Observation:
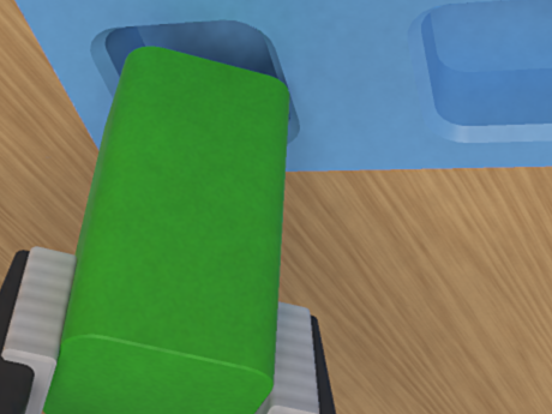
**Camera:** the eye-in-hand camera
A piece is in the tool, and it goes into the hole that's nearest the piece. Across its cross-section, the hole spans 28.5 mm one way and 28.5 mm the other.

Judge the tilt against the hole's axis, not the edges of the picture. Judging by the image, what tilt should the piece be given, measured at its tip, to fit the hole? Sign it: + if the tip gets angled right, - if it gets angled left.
4.9°

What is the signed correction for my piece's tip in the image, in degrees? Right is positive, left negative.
4.9°

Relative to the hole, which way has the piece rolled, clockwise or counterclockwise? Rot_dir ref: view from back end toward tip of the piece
clockwise

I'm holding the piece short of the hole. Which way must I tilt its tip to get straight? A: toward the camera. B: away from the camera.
A

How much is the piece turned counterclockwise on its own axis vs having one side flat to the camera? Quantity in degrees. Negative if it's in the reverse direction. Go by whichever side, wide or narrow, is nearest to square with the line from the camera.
-9.2

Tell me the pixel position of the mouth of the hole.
(196, 90)

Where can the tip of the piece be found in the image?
(194, 112)

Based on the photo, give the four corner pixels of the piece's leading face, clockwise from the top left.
(132, 38), (298, 81), (248, 177), (99, 141)

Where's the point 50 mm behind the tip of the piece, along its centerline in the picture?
(152, 398)

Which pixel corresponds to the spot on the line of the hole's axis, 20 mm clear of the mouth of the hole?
(171, 185)

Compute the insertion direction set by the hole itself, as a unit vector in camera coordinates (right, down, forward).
[0.17, -0.70, 0.69]

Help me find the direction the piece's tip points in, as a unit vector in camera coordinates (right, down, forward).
[0.08, -0.70, 0.71]

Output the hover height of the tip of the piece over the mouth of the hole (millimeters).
4.2 mm

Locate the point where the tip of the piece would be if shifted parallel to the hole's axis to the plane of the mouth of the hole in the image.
(199, 94)

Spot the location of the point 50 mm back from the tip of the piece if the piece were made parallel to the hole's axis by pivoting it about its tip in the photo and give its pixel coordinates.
(119, 397)

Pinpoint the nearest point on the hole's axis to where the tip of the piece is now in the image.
(191, 109)
